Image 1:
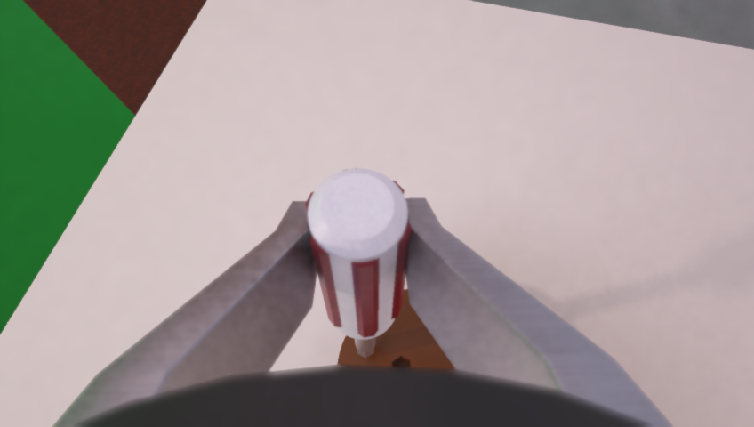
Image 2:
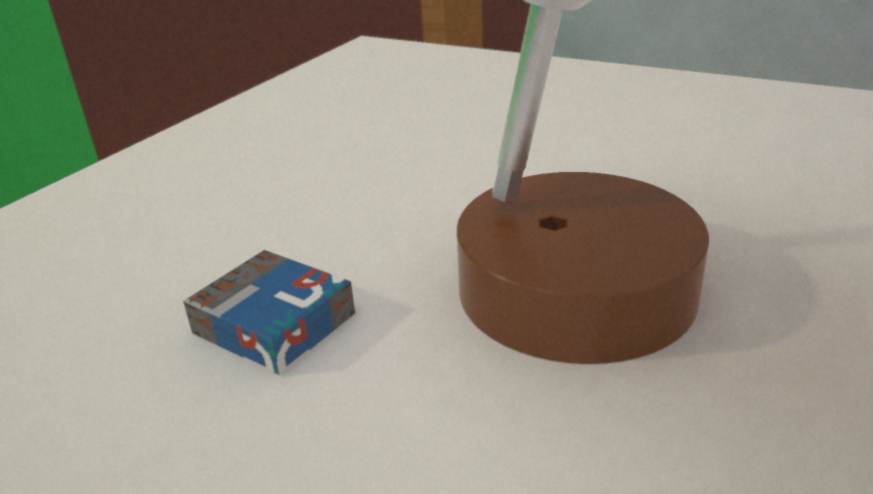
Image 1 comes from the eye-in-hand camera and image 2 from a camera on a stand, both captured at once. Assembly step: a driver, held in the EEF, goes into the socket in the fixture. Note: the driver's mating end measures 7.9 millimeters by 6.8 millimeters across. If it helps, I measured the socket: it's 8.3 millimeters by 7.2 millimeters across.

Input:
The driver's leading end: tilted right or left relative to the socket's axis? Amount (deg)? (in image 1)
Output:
left, 12°
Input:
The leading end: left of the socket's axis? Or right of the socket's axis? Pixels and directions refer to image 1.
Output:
left
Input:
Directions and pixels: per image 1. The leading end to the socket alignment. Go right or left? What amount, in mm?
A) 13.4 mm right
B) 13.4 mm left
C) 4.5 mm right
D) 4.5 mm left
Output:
A
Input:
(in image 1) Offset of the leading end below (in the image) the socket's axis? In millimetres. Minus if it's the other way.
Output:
-6.9
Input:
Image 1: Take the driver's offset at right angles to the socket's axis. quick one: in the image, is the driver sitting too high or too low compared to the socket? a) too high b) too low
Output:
a
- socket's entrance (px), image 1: (401, 366)
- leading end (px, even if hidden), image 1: (365, 348)
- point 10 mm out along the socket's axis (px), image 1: (396, 361)
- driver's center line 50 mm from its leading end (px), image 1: (363, 312)
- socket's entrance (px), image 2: (553, 222)
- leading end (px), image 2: (504, 197)
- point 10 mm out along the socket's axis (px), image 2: (554, 189)
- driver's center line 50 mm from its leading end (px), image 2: (544, 17)
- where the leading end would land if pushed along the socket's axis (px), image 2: (504, 209)
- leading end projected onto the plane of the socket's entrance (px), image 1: (367, 350)
